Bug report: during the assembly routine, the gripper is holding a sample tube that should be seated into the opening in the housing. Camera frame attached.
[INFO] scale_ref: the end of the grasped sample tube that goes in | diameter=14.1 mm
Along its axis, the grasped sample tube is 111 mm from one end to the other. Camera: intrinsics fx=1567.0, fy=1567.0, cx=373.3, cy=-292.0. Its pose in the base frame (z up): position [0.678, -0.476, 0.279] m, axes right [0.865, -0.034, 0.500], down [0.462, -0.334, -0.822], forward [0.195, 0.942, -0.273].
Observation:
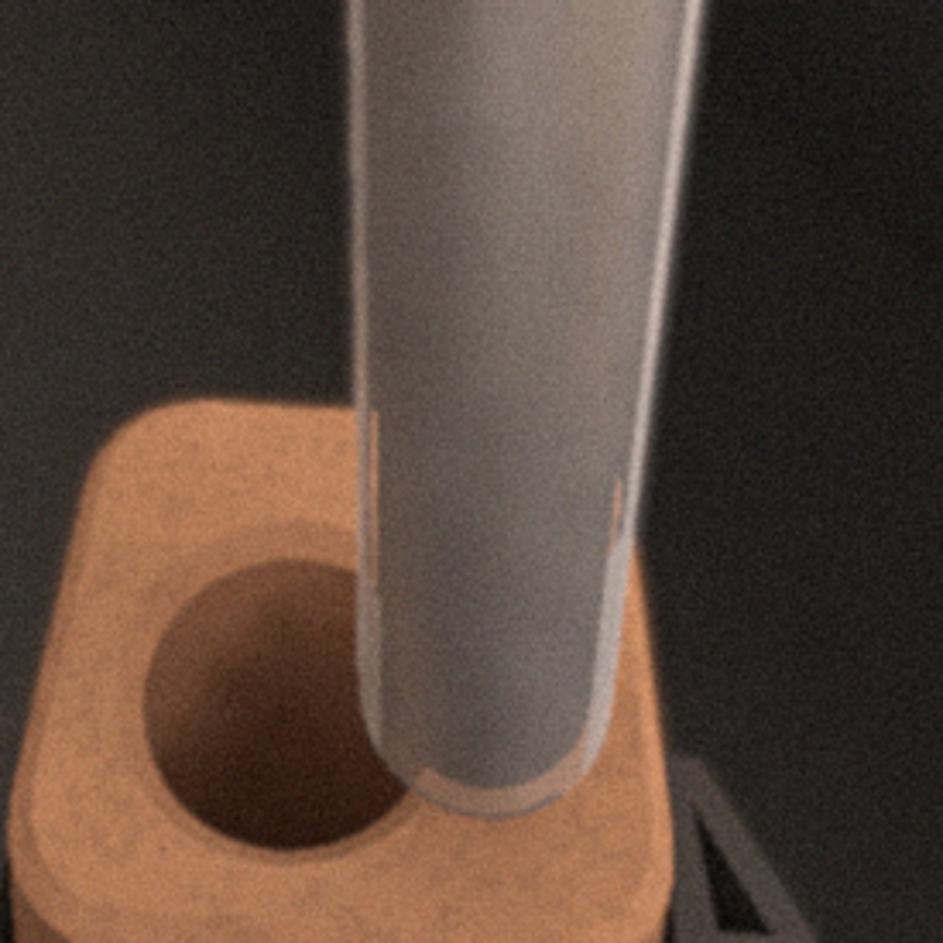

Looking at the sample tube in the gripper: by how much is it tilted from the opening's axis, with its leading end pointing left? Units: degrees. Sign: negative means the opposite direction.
-2
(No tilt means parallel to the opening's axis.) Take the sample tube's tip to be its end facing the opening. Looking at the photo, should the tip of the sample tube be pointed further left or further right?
It should be pointed further left.
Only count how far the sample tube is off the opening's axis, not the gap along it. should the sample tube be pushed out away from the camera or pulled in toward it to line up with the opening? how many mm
pushed out away from the camera, 3.7 mm
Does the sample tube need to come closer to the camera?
No.
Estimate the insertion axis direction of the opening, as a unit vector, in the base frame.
[0.46, 0.08, -0.88]
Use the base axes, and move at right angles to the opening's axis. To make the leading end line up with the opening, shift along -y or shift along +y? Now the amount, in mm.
+y, 4.8 mm
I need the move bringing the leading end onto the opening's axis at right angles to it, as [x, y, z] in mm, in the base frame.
[-9.7, 4.8, -4.7]
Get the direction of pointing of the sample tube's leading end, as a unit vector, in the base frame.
[0.50, 0.17, -0.85]
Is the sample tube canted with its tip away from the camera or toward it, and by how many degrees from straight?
Tip away from the camera, 6°
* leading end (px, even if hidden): (484, 690)
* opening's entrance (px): (292, 675)
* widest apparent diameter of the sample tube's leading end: 237 px
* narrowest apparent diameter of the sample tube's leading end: 220 px
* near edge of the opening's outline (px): (272, 832)
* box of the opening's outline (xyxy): [142, 542, 440, 833]
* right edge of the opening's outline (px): (441, 689)
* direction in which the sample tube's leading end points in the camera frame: [0.00, 0.87, 0.49]
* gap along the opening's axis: 5.7 mm
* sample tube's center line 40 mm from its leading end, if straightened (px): (545, 120)
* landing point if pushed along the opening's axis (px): (477, 755)
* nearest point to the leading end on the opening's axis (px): (294, 610)
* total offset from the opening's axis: 11.8 mm
